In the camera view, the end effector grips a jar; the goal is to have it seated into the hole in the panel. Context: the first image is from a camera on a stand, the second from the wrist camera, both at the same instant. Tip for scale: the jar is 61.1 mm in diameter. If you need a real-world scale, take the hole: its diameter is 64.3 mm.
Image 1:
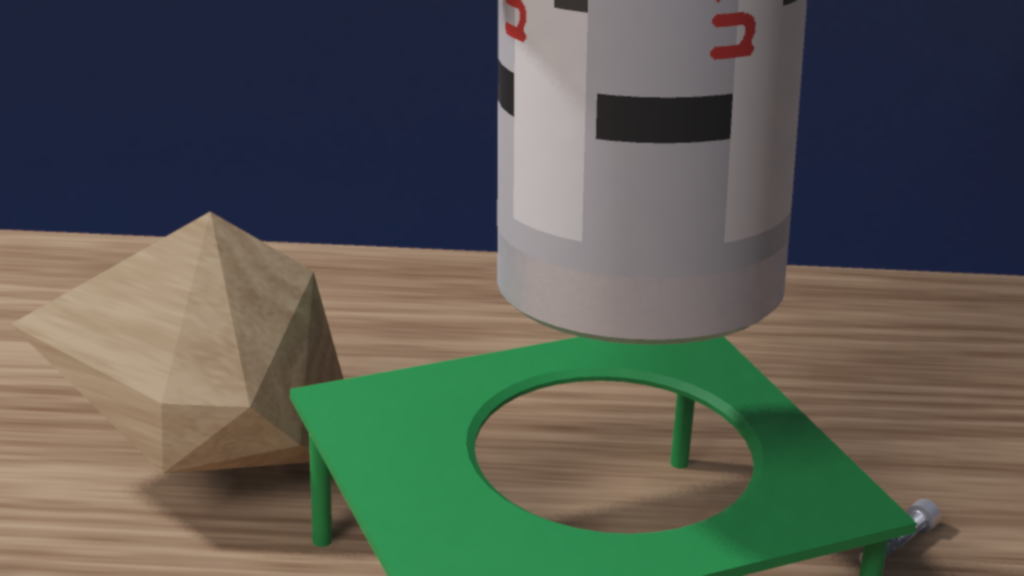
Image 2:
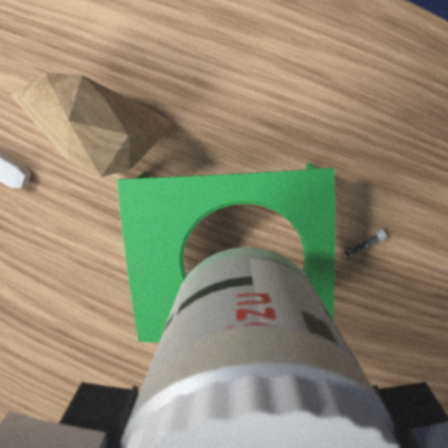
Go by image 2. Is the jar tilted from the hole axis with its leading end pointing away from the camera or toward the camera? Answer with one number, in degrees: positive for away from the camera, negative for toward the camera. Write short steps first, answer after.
If it were straight, the jar would be seen about 29° from end-on
It's seen about 23° from end-on
Its rear end leans 29 - 23 = 6° toward the camera, so its leading end points away from the camera
Final answer: 6
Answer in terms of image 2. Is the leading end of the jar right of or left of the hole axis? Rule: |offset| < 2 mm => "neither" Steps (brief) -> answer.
Leading end at (246, 313), hole at (244, 262)
Gap along the axis ≈ 43.4 mm
Pushed straight in, it lands at (244, 273)
Its miss has a component of 0.0 px right
Scale that way ≈ 1.9 px/mm
Offset = 0.0 / 1.9 = 0.0 mm
Final answer: neither
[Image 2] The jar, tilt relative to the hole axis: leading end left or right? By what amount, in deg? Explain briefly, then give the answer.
Leading end at (246, 313)
50 mm back along its center line: (251, 370)
If it were straight, that would be at (249, 384)
The difference has a component of 2.5 px right
At about 3.13 px/mm, that's 2.5 / 3.13 = 0.8 mm
Its rear end leans asin(0.8 / 50) = 1° that way, so its leading end points left
Final answer: 1 deg left
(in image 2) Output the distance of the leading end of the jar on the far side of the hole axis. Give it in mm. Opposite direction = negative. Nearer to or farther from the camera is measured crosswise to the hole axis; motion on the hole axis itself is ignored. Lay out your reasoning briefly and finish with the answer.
Image 2: leading end at (246, 313), hole at (244, 262)
Image 1: leading end at (640, 290), hole at (614, 444)
Let g be the gap along the axis, d the offset away from image 2's camera, and s the offset to the right in image 2
s ≈ 0.0 mm
In image 2 it looks 22.3 mm out along the axis: 0.38 g + 0.93 d = 22.3
In image 1 it looks 33.1 mm out along the axis: 0.83 g - 0.49 d + 0.26 s = 33.1
Solving: g = 43.5 mm, d = 6.2 mm
Final answer: 6.2
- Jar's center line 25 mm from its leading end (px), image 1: (644, 179)
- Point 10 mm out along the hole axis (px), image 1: (617, 407)
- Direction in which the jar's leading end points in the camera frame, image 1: [-0.01, 0.93, 0.38]
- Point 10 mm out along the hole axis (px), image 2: (244, 270)
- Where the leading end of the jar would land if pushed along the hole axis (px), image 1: (626, 458)
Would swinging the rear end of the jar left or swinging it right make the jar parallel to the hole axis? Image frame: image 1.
Right
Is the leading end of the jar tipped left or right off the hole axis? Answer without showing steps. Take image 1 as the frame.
Right
